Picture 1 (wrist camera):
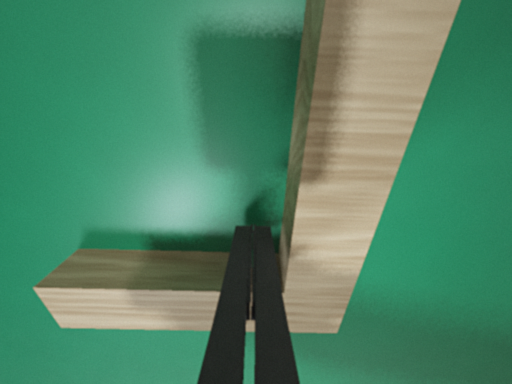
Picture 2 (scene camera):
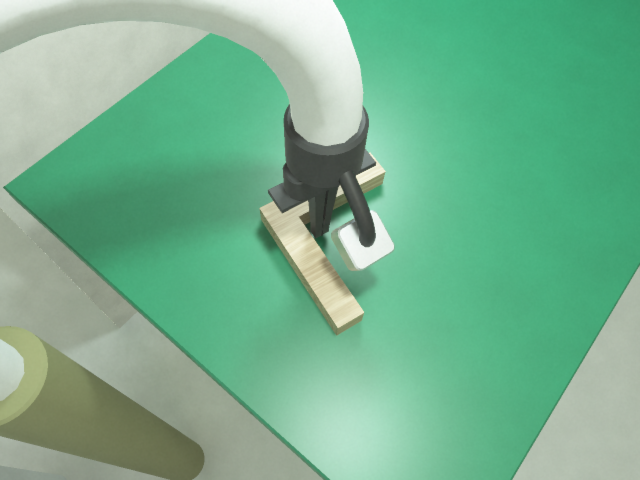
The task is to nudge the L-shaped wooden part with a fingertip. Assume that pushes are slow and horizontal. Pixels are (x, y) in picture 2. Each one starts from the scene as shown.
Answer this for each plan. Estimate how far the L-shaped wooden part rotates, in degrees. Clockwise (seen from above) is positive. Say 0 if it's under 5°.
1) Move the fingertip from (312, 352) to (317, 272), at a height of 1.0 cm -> -11
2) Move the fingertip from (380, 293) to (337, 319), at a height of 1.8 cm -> 15
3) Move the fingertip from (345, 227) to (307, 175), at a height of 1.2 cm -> -12
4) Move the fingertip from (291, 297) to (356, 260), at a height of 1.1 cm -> -32
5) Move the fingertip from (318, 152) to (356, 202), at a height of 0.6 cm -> 18
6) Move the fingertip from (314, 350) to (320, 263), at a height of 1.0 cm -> -14
